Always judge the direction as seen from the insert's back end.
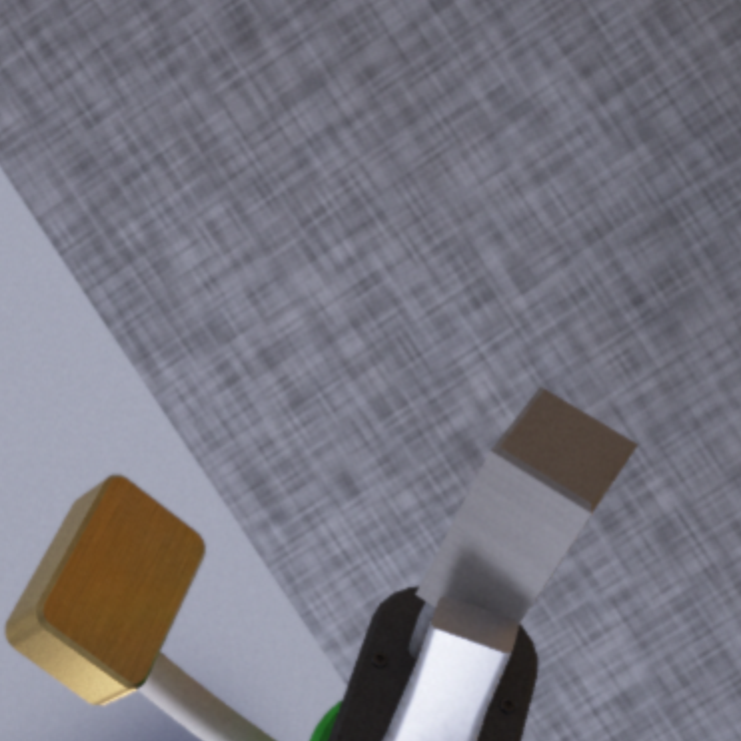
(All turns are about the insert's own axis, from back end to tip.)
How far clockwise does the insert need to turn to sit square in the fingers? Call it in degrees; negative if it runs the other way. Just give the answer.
+15
